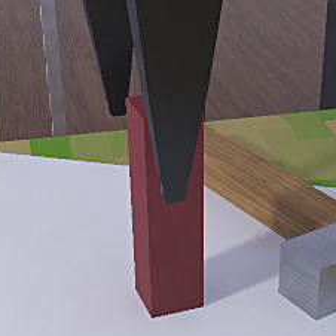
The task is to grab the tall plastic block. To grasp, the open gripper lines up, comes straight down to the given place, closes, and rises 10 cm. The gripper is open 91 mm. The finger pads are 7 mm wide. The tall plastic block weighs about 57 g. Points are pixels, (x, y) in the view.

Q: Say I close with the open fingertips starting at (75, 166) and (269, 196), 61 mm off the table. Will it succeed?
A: Yes
